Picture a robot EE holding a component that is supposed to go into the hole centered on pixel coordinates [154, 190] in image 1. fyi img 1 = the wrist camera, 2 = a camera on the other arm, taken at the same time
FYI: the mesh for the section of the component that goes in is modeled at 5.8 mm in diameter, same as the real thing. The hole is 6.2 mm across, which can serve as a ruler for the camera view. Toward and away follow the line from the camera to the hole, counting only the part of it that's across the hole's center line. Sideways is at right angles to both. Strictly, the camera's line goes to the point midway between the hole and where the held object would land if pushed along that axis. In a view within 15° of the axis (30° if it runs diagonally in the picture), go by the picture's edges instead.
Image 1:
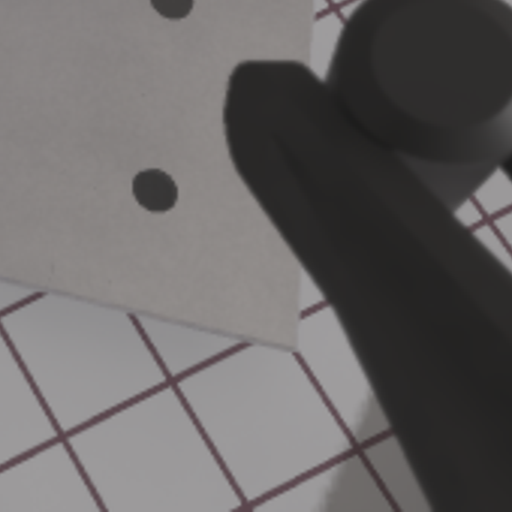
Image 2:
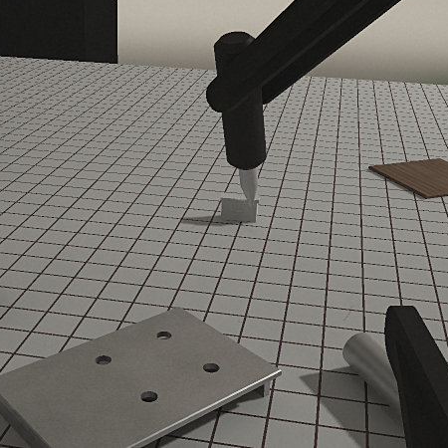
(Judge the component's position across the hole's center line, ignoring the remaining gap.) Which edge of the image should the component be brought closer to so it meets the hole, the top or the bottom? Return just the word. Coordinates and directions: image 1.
top
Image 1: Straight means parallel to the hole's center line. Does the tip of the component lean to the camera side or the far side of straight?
It leans to the far side, by 16°.
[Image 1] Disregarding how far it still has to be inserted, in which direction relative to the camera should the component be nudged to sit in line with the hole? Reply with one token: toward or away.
away
